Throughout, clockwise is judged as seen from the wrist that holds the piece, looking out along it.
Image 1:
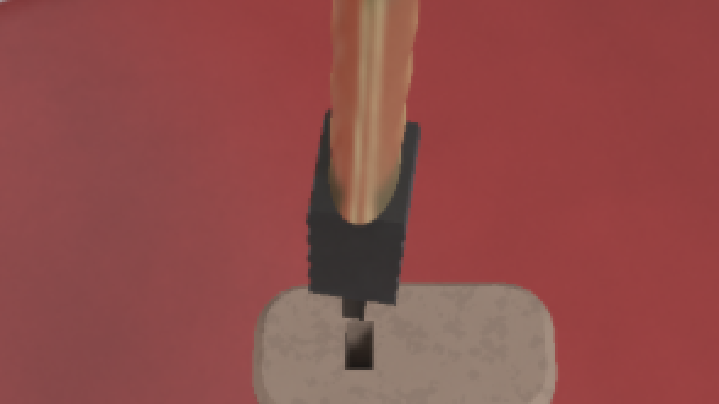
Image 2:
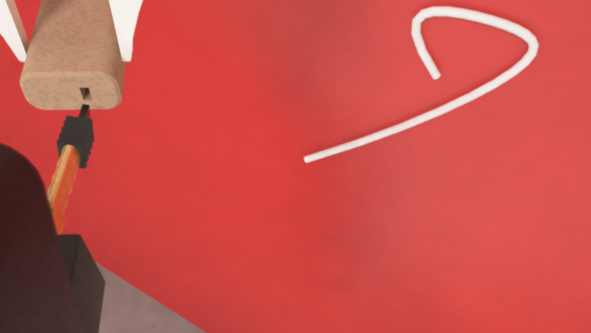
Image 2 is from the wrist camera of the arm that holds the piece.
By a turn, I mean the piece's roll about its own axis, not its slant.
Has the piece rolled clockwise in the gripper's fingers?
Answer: Yes
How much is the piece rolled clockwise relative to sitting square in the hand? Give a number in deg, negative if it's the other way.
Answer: 13
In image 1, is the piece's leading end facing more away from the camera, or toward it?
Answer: Away
